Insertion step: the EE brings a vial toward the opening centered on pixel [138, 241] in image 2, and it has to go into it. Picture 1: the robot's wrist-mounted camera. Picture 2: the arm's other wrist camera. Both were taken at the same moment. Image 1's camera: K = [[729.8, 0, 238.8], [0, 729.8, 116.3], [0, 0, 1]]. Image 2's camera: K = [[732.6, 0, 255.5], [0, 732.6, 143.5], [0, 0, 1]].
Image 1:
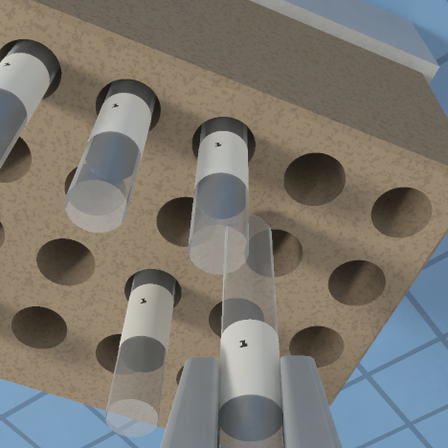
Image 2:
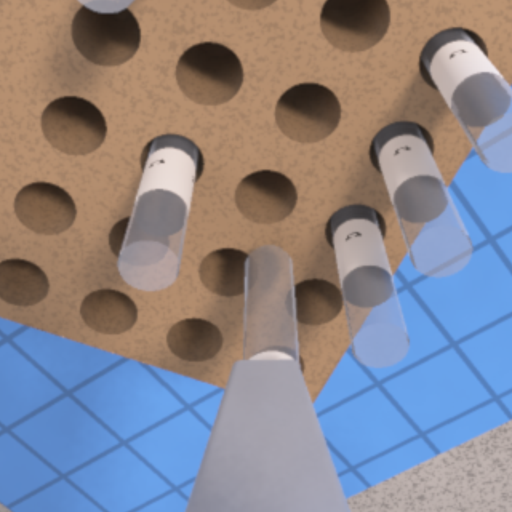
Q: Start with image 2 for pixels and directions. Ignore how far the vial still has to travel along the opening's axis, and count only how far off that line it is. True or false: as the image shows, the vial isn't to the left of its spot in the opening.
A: True

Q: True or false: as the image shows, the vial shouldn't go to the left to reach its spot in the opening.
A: False

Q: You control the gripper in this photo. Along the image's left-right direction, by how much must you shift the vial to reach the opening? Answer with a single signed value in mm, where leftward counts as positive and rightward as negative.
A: +25 mm
